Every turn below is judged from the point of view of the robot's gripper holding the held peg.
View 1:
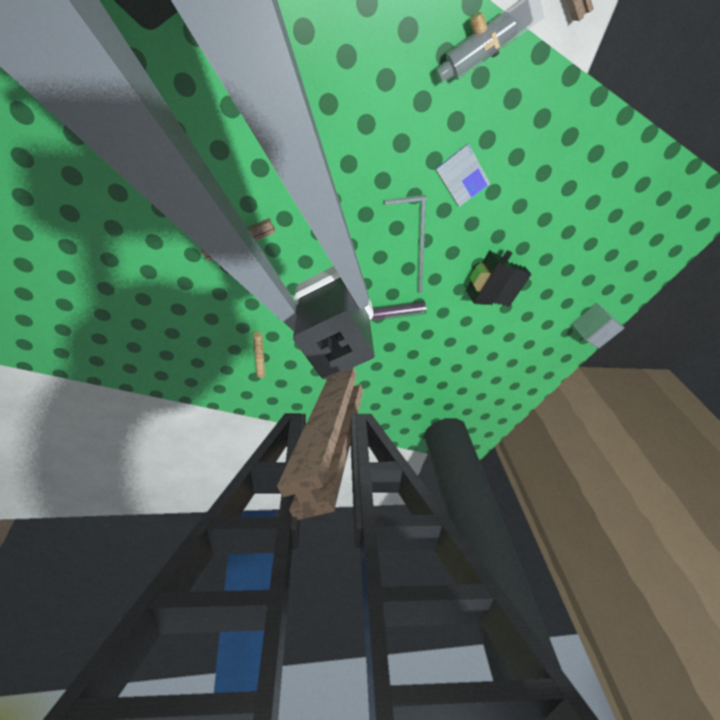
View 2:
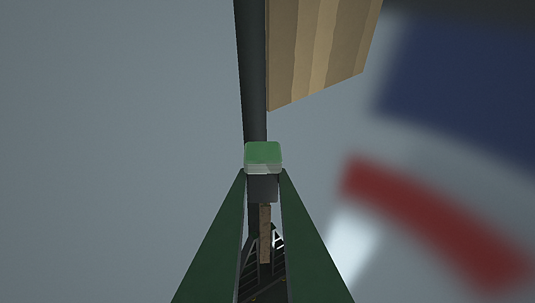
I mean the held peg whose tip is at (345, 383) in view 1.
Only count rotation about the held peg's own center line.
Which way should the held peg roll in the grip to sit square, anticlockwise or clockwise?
Clockwise

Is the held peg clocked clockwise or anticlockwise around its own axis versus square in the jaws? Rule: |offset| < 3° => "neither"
Anticlockwise
